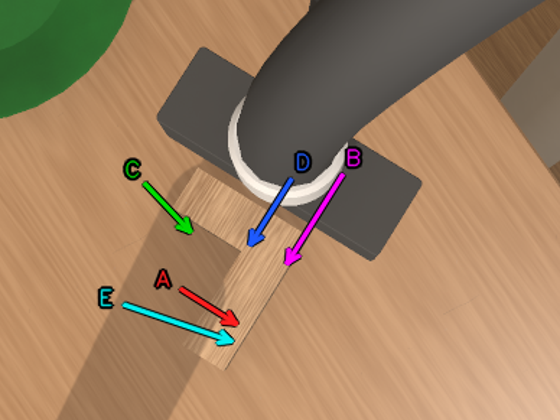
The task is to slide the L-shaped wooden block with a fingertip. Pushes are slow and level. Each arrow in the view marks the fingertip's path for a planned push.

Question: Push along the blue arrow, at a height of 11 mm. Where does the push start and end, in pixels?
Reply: From (290, 179) to (250, 243)

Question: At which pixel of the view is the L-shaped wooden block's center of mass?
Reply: (237, 263)

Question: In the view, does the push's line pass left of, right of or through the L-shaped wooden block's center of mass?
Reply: Through it

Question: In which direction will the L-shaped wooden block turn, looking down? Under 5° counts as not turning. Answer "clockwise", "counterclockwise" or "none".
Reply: none
